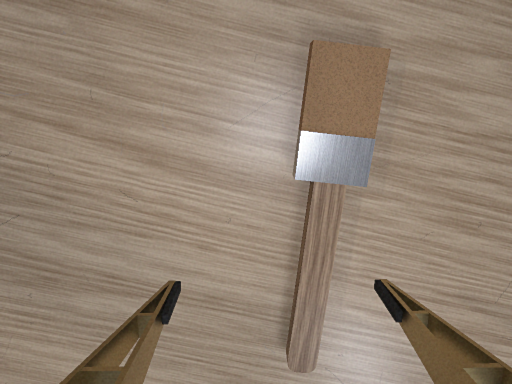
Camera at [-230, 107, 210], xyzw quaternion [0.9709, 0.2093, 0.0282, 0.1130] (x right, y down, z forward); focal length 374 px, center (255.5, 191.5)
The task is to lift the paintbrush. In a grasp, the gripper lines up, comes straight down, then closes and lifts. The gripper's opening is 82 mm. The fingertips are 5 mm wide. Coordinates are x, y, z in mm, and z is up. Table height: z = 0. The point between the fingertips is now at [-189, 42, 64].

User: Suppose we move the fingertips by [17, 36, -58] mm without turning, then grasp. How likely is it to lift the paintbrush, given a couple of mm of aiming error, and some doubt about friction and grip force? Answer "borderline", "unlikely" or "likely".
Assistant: likely

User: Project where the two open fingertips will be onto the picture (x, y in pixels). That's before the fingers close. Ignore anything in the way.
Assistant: [252, 193] and [398, 193]

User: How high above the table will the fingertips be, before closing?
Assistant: 6 mm

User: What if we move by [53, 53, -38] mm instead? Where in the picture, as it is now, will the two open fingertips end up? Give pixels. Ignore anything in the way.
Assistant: [330, 202] and [491, 201]

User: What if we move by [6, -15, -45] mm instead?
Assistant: [196, 274] and [344, 273]

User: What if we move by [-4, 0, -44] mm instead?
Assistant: [189, 243] and [341, 242]

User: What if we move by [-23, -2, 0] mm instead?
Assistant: [128, 268] and [323, 266]

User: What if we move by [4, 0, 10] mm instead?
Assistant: [185, 301] and [390, 299]

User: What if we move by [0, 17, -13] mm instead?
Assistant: [200, 240] and [382, 239]
